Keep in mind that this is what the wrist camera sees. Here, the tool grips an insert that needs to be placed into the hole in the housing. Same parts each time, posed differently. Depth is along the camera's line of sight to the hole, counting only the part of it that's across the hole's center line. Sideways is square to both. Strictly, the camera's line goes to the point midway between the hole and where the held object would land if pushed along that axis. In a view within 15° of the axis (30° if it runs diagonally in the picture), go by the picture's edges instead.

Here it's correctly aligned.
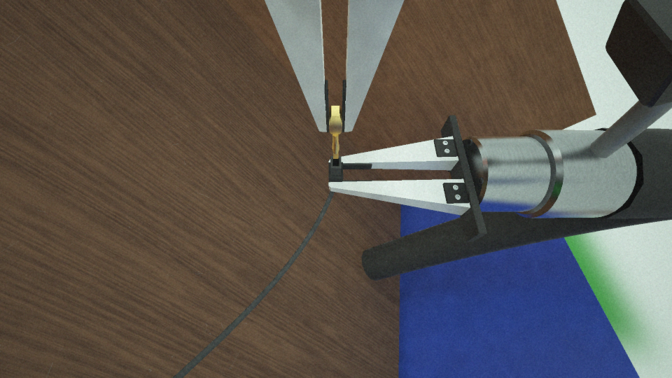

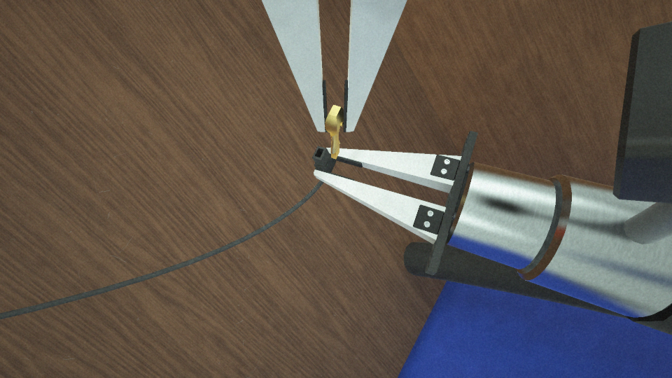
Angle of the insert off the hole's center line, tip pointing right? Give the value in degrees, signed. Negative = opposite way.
-14
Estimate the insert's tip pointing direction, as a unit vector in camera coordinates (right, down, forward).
[0.00, 0.44, 0.90]
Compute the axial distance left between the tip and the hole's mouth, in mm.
9.9 mm

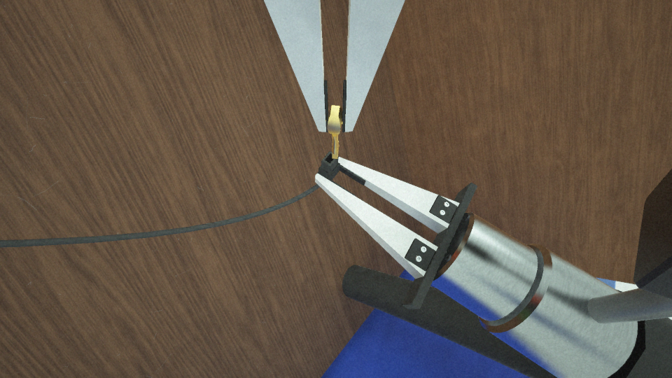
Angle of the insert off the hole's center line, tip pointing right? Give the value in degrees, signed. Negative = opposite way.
4
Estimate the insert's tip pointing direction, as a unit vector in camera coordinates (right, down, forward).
[0.00, 0.44, 0.90]
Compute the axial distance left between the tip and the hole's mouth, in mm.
6.9 mm

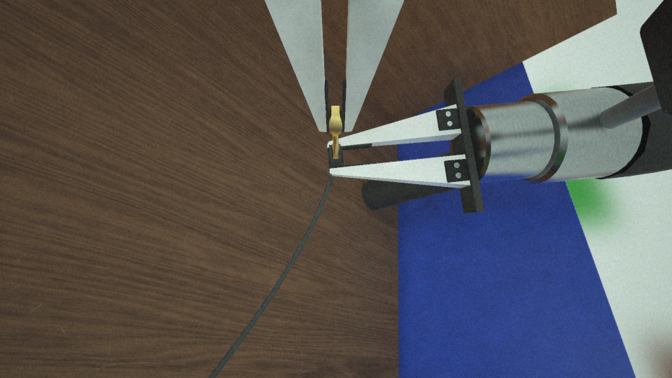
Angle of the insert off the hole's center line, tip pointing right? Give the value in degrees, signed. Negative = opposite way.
-2
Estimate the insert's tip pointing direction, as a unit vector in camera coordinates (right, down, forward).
[0.00, 0.44, 0.90]
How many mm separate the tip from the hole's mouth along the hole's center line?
Can't tell exactly from this far: roughly 0 to 15 mm. A closer look would settle it.

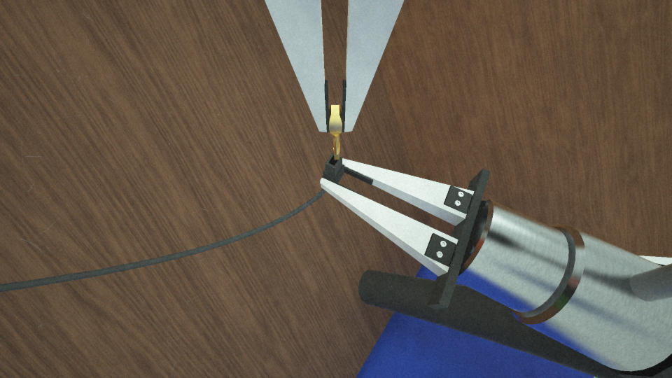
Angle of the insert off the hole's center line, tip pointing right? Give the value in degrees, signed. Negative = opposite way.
2
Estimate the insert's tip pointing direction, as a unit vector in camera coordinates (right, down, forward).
[0.02, 0.48, 0.88]
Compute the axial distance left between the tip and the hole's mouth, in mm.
0.4 mm

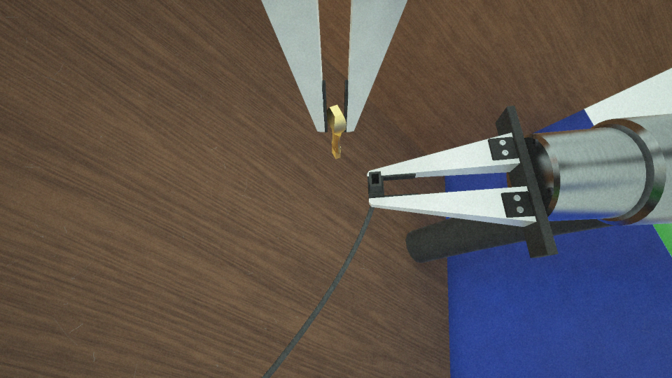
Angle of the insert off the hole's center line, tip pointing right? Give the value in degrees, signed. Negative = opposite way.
-10
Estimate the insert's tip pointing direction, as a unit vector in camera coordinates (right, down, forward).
[0.00, 0.44, 0.90]
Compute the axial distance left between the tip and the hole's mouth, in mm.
0.6 mm

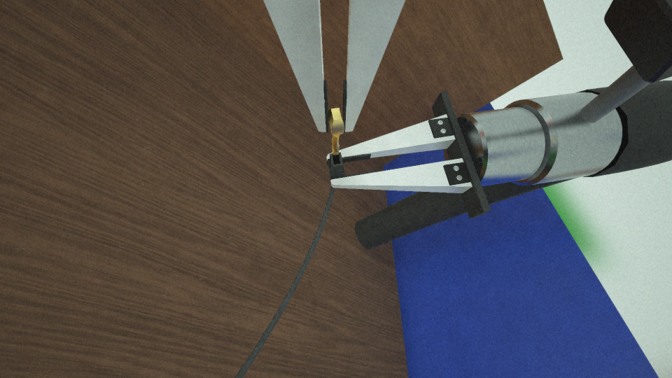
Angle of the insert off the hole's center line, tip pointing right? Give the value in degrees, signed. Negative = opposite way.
0
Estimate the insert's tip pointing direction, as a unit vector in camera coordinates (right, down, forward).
[-0.02, 0.33, 0.94]
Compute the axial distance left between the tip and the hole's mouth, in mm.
1.6 mm

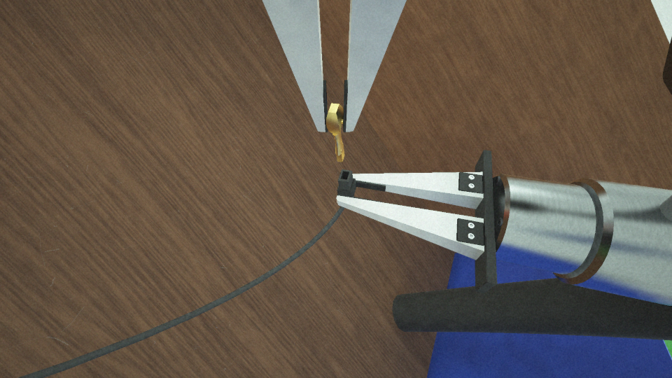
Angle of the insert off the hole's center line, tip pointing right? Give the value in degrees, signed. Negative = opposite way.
0
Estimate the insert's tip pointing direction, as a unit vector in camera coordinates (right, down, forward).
[0.11, 0.54, 0.84]
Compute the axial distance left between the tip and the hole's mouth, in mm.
14.5 mm
